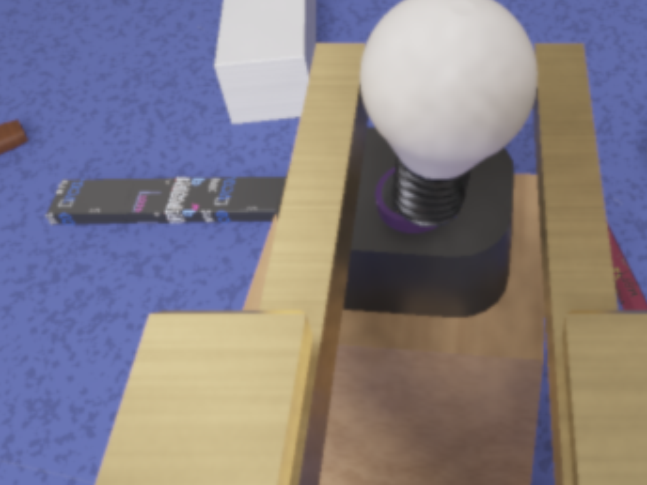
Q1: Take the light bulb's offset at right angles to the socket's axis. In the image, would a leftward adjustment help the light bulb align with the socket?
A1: Yes

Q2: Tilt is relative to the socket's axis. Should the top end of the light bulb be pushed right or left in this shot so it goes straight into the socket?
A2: Left.

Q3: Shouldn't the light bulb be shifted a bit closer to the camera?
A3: No

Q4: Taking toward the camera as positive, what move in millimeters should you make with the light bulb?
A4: -17.0 mm

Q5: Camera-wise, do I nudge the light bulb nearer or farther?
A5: farther
